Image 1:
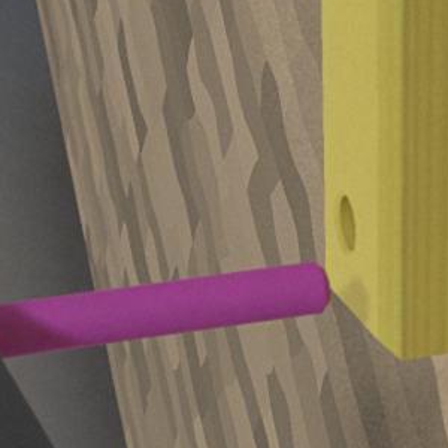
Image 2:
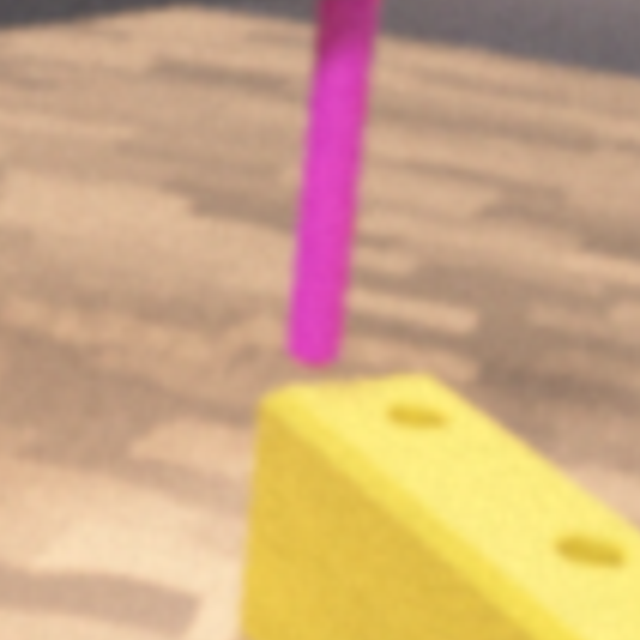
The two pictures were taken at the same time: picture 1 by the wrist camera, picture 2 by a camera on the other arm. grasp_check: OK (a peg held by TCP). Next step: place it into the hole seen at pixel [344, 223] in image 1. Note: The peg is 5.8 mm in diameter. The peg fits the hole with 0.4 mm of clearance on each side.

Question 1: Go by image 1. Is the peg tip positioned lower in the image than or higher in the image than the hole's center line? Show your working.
Leading end at [324, 286], hole at [344, 223]
Gap along the axis ≈ 6.4 mm
Pushed straight in, it lands at [382, 278]
Its miss has a component of 59.4 px toward the bottom of the picture
Scale that way ≈ 8.92 px/mm
Offset = 59.4 / 8.92 = 6.7 mm
So: Lower

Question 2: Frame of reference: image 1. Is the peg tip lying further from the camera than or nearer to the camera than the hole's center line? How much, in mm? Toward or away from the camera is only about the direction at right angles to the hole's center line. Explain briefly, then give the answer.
Image 1: leading end at [324, 286], hole at [344, 223]
Image 2: leading end at [312, 359], hole at [417, 415]
Let g be the gap along the axis, d the offset away from image 1's camera, and s the offset downward in image 1
s ≈ 6.7 mm
In image 1 it looks 2.9 mm out along the axis: 0.95 g + 0.3 d - 0.01 s = 2.9
In image 2 it looks -11.4 mm across the axis (right is positive): 0.57 d - 0.82 s = -11.4
Solving: g = 6.4 mm, d = -10.4 mm
So: 10.4 mm nearer

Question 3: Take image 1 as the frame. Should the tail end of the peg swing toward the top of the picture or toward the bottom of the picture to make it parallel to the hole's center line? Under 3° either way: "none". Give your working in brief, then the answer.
Leading end at [324, 286]
30 mm back along its center line: [52, 324]
If it were straight, that would be at [52, 324]
The difference has a component of 0.0 px toward the top of the picture
At about 9.36 px/mm, that's 0.0 / 9.36 = 0.0 mm
Its tail end leans asin(0.0 / 30) = 0° that way
So: none
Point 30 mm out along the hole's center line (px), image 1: [89, 258]
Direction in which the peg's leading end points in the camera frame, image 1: [0.99, -0.14, 0.08]
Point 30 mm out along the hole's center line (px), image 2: [452, 141]
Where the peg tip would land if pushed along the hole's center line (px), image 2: [306, 417]

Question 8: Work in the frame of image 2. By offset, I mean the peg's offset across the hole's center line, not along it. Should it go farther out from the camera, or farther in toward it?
Farther out from the camera, 4.4 mm.

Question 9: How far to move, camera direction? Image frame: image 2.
4.4 mm away from the camera.
